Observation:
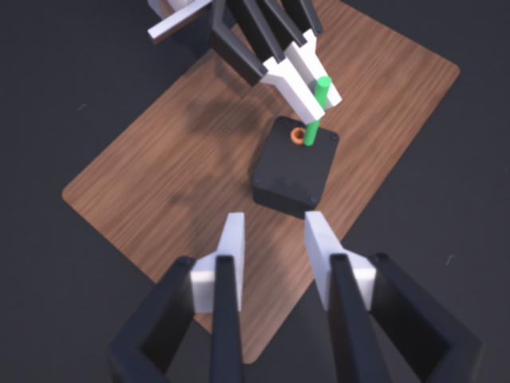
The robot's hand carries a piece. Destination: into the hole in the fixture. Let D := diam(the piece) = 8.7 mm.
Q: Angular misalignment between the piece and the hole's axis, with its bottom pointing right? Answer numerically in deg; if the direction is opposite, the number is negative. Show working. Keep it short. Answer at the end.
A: Bottom at (308, 140)
50 mm back along its center line: (318, 105)
If it were straight, that would be at (319, 106)
The difference has a component of 1.8 px left
At about 1.44 px/mm, that's 1.8 / 1.44 = 1.2 mm
Its upper end leans asin(1.2 / 50) = 1° that way, so its bottom points right
Answer: 1

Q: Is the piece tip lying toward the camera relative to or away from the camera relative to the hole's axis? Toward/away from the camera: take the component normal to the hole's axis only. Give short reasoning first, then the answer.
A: Bottom at (308, 140), hole at (299, 134)
Gap along the axis ≈ 5.4 mm
Pushed straight in, it lands at (307, 143)
Its miss has a component of 6.8 px toward the camera
Scale that way ≈ 1.02 px/mm
Offset = 6.8 / 1.02 = 6.7 mm
Answer: toward
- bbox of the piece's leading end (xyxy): [303, 136, 313, 145]
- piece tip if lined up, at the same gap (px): (300, 131)
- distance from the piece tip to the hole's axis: 11.1 mm
